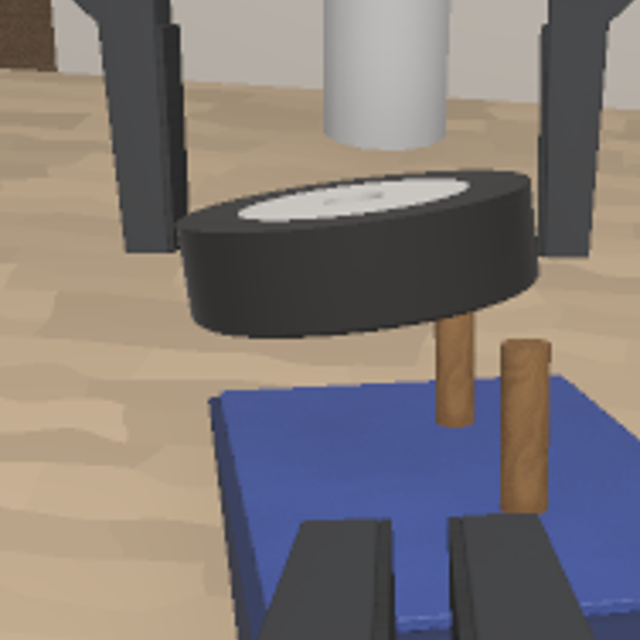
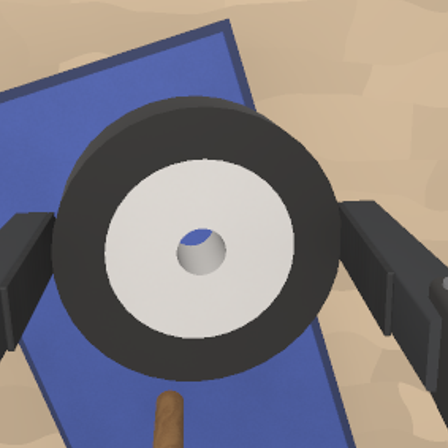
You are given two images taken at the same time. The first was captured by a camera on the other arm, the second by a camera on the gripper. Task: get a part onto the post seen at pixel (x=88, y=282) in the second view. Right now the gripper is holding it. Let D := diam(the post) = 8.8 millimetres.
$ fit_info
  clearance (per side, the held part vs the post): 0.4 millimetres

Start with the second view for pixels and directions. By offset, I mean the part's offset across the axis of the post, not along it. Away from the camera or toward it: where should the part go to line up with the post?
Away from it
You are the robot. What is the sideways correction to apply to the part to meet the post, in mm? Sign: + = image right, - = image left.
-20.9 mm
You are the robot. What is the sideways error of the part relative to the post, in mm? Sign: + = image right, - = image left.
+20.9 mm
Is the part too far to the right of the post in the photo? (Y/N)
Y
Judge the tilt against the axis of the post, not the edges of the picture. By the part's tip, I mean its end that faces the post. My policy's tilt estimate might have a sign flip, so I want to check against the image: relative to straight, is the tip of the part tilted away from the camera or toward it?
The tip is tilted away from the camera.
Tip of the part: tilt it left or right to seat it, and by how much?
Right by 6°
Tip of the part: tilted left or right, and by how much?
Left by 6°
